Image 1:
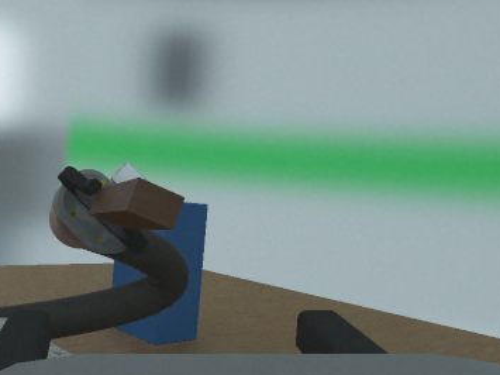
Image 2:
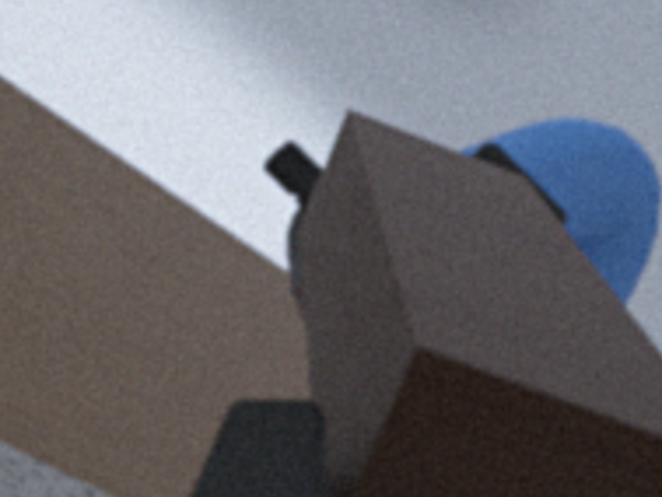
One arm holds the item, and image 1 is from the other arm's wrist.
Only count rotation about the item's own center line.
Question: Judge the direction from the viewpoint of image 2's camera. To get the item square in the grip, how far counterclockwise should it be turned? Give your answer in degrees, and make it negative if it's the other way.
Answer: 22

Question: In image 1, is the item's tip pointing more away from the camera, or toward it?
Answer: Toward
